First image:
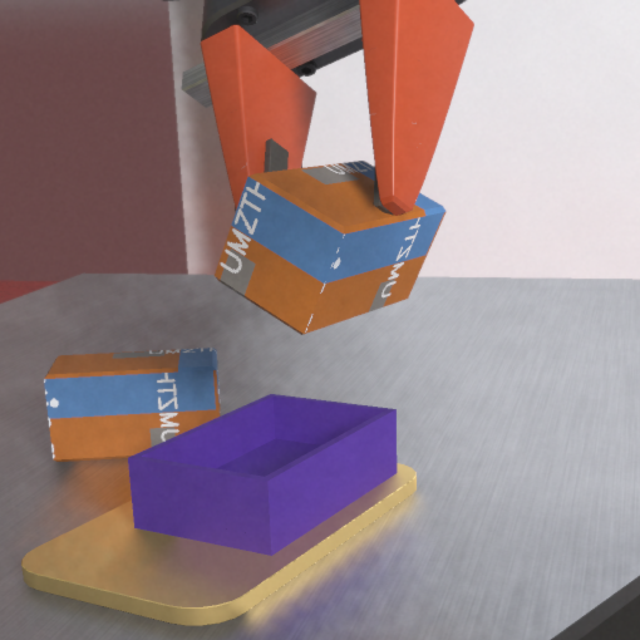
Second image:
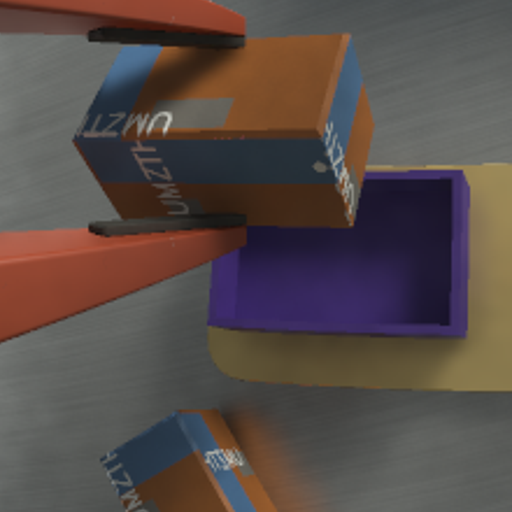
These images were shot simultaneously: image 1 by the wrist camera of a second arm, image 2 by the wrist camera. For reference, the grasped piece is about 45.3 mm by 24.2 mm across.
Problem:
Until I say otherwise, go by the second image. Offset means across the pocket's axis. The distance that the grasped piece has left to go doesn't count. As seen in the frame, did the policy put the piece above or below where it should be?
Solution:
Above
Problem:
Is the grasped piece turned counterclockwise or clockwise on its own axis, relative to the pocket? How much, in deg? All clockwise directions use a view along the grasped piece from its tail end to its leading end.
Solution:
1° clockwise
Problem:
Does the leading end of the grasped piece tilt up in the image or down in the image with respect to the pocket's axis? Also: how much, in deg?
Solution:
26° down
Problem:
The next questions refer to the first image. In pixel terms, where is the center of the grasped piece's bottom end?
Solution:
[315, 291]
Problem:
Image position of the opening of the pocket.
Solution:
[269, 432]
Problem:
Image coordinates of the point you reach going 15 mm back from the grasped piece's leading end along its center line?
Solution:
[339, 230]
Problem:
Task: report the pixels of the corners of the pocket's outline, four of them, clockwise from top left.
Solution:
[140, 456], [273, 396], [385, 410], [264, 476]
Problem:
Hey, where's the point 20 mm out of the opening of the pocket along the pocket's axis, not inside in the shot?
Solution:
[264, 345]
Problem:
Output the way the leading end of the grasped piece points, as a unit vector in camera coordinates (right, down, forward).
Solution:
[-0.35, 0.79, 0.50]
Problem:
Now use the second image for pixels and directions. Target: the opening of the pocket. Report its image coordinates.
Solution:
[331, 250]
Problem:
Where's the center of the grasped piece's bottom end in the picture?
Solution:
[248, 177]
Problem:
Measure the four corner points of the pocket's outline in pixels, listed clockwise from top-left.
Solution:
[226, 181], [453, 178], [450, 325], [215, 317]
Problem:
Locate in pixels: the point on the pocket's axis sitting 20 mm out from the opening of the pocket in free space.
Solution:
[304, 233]
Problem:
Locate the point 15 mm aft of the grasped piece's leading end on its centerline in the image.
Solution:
[224, 121]
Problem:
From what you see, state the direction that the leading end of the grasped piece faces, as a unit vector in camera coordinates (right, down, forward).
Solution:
[0.18, 0.68, 0.71]
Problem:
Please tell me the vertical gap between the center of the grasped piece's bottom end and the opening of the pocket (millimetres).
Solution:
31.2
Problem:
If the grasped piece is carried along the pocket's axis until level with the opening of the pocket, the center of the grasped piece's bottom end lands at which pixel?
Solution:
[298, 212]
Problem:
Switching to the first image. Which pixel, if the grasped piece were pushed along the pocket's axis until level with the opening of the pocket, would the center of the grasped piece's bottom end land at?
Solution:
[320, 427]
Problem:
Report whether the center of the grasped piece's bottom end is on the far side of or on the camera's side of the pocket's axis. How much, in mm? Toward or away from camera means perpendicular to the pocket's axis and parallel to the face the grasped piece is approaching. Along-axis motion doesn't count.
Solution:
2.3 mm to the far side
